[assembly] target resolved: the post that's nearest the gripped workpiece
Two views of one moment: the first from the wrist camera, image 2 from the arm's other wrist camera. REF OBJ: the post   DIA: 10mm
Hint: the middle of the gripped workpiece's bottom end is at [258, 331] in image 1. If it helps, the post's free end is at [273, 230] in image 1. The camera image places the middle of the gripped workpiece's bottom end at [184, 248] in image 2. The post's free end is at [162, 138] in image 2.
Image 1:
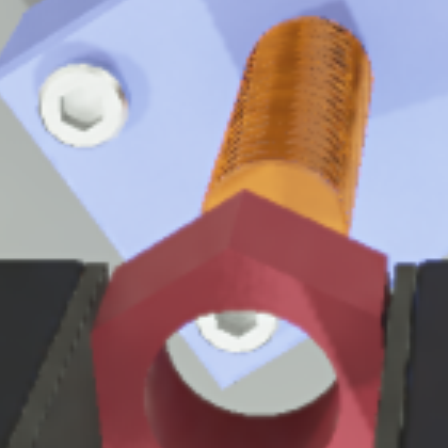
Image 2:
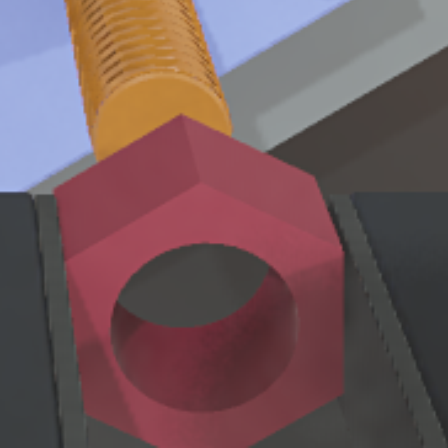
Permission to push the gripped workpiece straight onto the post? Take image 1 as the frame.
Yes. It's lined up and straight, so guide it straight on.
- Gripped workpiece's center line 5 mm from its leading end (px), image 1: [249, 371]
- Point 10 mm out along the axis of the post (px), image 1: [258, 299]
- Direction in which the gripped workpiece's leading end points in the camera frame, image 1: [0.00, -0.27, 0.96]
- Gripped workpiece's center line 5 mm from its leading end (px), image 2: [195, 294]
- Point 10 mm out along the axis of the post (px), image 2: [182, 214]
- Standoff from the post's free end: 14 mm
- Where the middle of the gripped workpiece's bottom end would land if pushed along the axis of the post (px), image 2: [156, 136]
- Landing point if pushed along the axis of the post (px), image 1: [280, 231]

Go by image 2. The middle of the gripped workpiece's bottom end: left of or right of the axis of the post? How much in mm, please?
0 mm

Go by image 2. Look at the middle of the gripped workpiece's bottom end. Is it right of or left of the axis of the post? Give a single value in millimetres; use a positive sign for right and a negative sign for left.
0
